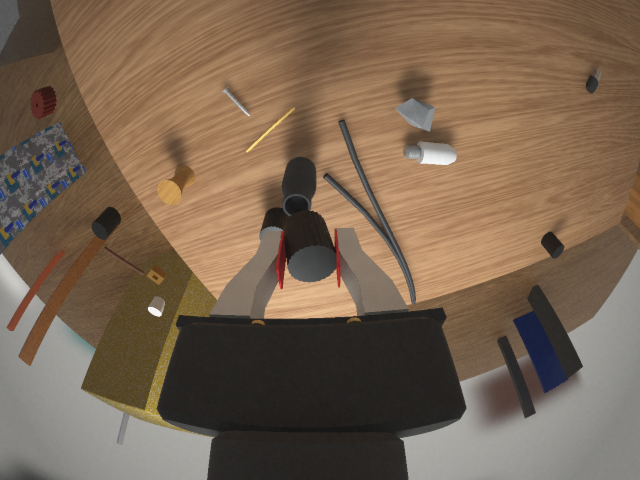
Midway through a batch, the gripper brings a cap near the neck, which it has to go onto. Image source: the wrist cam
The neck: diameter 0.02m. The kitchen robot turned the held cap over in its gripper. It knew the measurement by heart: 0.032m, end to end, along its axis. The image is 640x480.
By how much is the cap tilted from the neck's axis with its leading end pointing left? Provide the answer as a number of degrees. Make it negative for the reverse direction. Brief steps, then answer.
Leading end at x=304, y=228
30 mm back along its center line: x=312, y=262
If it were straight, that would be at x=302, y=263
The difference has a component of 9.7 px right
At about 1.95 px/mm, that's 9.7 / 1.95 = 5.0 mm
Its rear end leans asin(5.0 / 30) = 10° that way, so its leading end points left
So: 10
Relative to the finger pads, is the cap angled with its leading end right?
No
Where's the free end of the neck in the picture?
x=296, y=206
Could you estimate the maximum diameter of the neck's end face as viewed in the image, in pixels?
29
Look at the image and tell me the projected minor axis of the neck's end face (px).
25
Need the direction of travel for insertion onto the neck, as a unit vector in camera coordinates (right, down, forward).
[-0.02, -0.63, 0.78]
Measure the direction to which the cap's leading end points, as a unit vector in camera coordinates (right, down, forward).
[-0.19, -0.62, 0.76]
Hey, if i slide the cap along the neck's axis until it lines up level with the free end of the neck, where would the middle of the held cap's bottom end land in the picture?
x=305, y=207
